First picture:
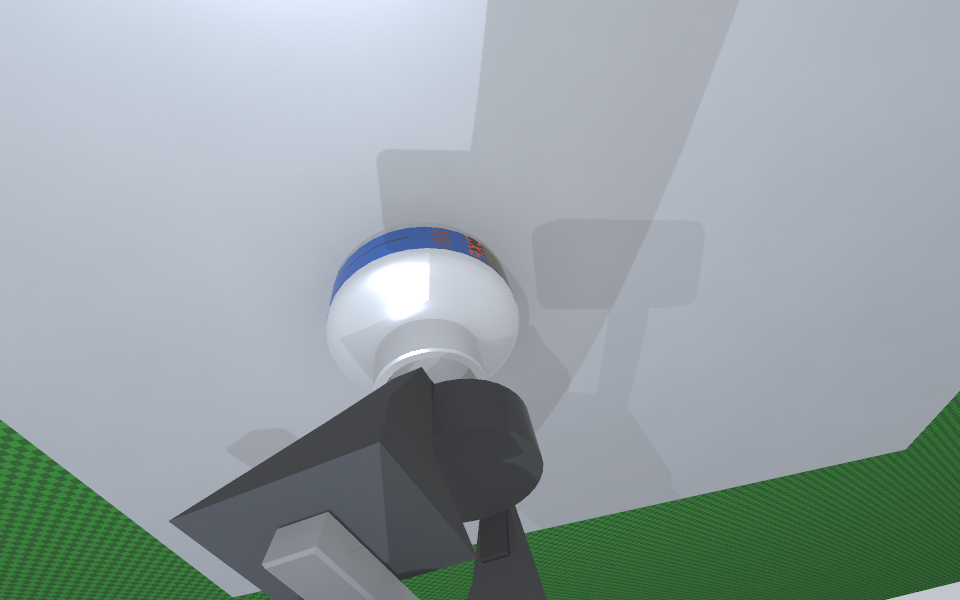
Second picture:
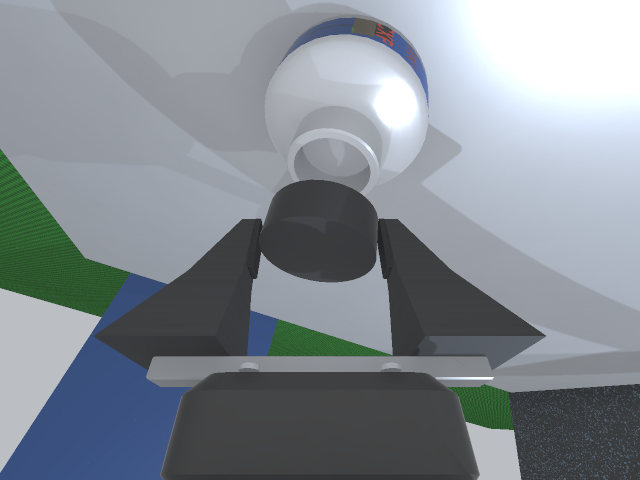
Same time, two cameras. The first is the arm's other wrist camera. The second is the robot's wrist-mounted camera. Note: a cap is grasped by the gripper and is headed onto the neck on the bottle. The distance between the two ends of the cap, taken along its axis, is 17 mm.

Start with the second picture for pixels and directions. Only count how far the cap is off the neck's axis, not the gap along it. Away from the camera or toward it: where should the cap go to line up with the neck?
Toward it
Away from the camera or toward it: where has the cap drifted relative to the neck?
Away from it
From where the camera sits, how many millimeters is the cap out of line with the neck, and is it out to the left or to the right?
1.7 mm, to the right
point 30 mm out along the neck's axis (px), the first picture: [439, 470]
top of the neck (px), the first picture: [431, 391]
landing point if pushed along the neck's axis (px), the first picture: [451, 381]
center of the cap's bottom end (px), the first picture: [458, 429]
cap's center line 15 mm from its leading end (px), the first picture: [464, 473]
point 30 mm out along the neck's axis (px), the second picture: [316, 226]
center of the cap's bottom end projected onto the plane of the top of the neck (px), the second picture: [331, 185]
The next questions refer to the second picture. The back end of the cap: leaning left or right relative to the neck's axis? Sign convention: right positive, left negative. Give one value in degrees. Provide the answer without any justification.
2.8
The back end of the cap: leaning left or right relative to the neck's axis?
right
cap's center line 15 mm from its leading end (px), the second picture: [317, 250]
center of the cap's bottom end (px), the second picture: [323, 219]
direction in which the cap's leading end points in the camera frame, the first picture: [-0.14, -0.56, 0.82]
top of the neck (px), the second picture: [331, 171]
